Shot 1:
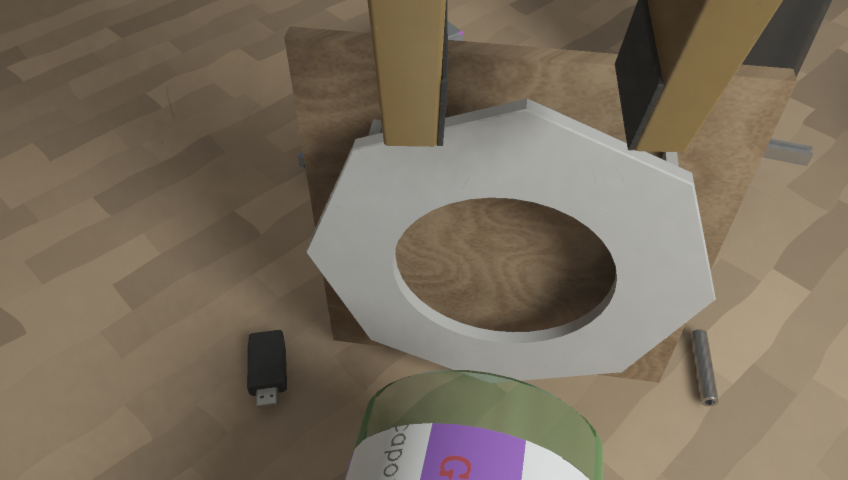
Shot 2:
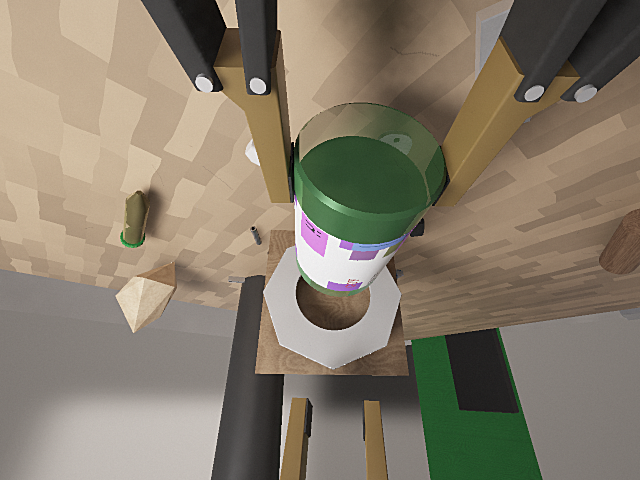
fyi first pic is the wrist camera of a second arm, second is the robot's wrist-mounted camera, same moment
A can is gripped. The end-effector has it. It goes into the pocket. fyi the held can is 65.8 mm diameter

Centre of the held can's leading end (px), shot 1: x=481, y=435
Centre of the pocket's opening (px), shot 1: x=502, y=278
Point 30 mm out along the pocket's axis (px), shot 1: x=493, y=361
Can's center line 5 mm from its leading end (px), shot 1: x=478, y=452
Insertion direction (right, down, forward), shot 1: [0.15, -0.73, 0.67]
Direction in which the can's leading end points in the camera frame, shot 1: [0.20, -0.70, 0.68]
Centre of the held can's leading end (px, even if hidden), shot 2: x=338, y=255
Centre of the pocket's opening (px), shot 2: x=333, y=291
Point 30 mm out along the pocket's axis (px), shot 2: x=335, y=279
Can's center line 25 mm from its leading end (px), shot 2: x=342, y=241
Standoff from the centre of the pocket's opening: 45.9 mm
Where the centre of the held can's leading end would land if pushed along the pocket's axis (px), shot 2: x=334, y=277
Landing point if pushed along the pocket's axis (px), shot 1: x=495, y=305

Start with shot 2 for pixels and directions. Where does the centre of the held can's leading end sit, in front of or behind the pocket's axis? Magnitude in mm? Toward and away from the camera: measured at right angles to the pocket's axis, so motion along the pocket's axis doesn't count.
Behind, 13.5 mm

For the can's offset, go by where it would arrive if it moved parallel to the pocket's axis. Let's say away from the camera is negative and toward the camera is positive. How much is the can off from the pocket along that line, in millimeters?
-13.5 mm

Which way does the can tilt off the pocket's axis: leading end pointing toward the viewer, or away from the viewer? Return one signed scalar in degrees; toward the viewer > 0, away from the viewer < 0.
-1

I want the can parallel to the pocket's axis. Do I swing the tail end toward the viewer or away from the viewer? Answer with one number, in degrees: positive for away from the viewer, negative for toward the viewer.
1

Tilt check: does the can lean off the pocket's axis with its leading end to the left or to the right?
Left

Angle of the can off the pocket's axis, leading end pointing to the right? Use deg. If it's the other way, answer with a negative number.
-3

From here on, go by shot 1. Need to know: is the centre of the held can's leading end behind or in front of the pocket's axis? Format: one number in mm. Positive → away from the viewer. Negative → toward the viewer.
13.6

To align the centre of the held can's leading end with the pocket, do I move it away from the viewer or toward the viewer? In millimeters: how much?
Toward, 13.6 mm
